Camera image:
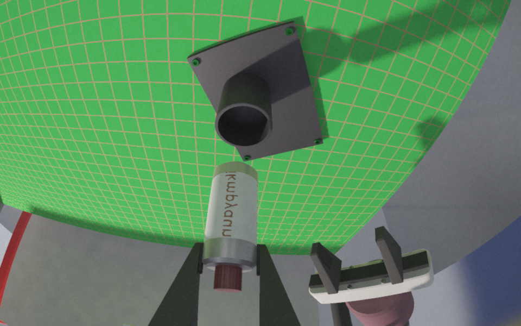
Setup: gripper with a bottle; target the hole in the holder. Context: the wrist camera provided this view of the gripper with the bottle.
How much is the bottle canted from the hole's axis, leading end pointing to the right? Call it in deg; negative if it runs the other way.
0.3
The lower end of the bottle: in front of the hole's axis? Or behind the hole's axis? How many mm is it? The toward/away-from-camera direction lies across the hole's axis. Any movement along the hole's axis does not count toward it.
Behind, 15.3 mm
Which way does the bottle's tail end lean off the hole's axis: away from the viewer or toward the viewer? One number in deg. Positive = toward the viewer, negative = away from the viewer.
-4.6
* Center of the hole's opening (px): [243, 127]
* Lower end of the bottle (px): [236, 173]
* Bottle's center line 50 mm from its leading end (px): [230, 249]
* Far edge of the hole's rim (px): [241, 146]
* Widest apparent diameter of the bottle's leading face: 38 px
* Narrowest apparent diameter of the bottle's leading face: 22 px
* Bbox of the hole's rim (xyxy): [217, 106, 269, 146]
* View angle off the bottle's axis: 54.9°
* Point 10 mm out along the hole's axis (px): [242, 137]
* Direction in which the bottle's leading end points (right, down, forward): [0.01, -0.79, 0.61]
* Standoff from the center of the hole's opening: 27.4 mm
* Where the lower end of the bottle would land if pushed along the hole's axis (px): [238, 143]
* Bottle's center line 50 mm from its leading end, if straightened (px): [230, 246]
